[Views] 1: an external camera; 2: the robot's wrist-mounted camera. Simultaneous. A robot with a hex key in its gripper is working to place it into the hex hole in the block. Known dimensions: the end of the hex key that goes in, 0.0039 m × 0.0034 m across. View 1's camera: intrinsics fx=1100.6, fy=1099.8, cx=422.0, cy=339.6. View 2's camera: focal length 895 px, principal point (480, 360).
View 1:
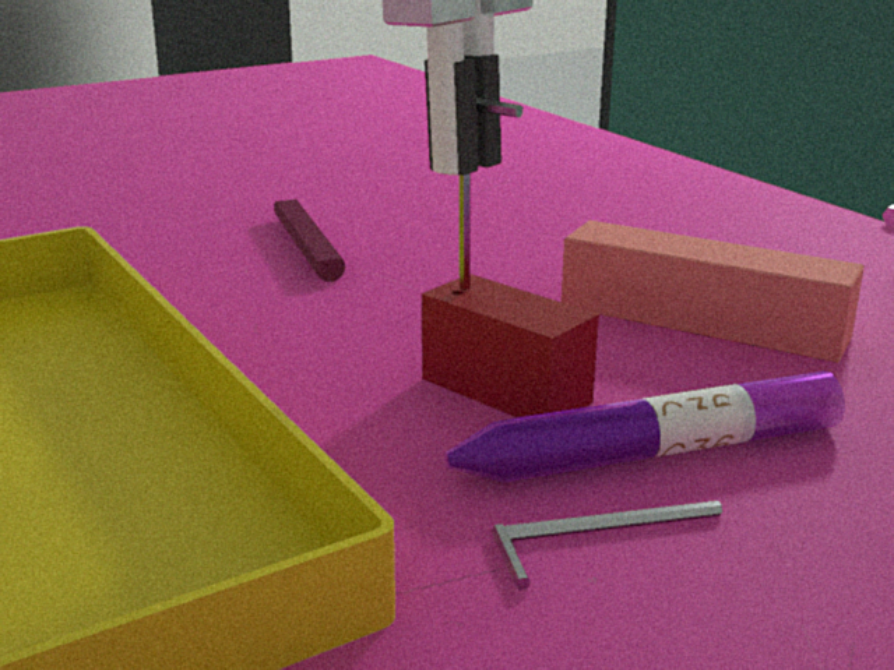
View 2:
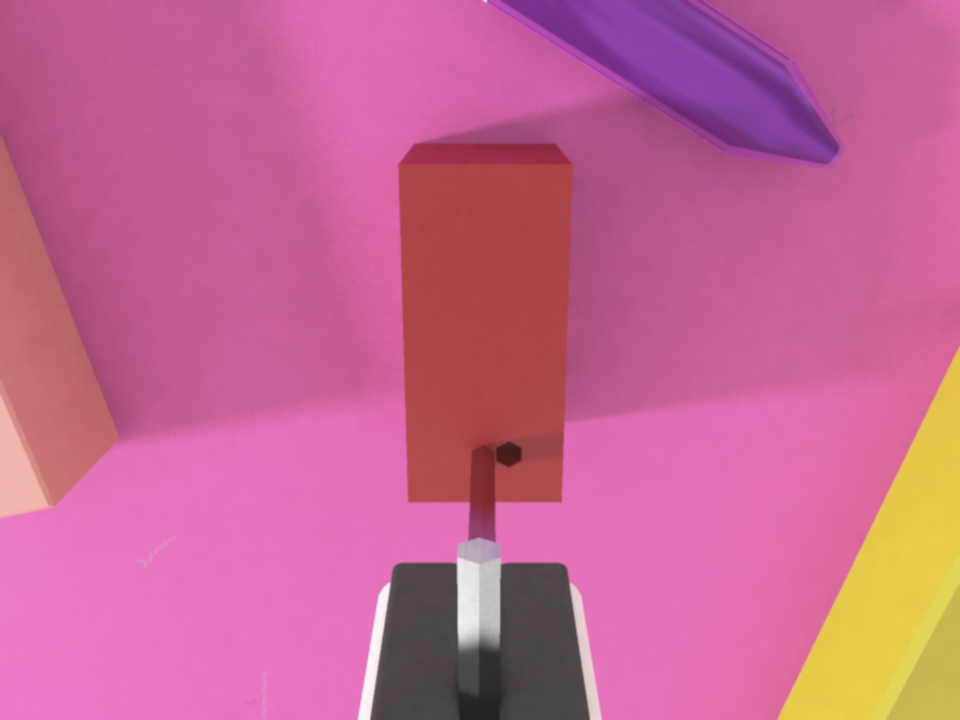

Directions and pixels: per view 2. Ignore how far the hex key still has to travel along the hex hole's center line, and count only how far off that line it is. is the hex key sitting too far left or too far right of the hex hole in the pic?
too far left

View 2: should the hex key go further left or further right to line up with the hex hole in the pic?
further right

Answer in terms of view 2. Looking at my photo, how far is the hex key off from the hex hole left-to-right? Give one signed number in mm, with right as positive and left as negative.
-4 mm
